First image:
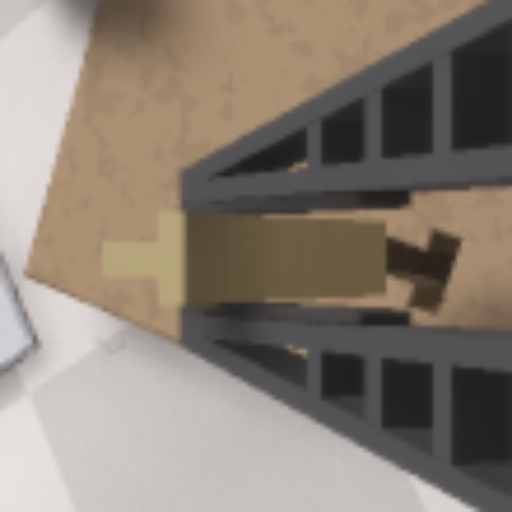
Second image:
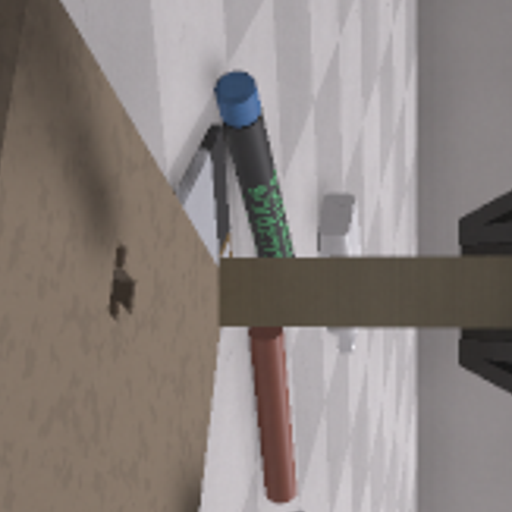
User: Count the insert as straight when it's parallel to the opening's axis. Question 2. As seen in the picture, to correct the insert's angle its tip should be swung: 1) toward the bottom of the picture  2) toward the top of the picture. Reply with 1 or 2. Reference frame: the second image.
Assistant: 2

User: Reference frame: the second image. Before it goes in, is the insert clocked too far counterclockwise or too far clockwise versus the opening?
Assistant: counterclockwise

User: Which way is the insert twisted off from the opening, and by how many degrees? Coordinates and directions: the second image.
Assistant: Counterclockwise, 18°

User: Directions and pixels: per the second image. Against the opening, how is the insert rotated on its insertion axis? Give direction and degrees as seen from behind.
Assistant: Anticlockwise 18°

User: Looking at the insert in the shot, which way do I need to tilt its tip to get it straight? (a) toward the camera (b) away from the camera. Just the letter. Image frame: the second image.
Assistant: a
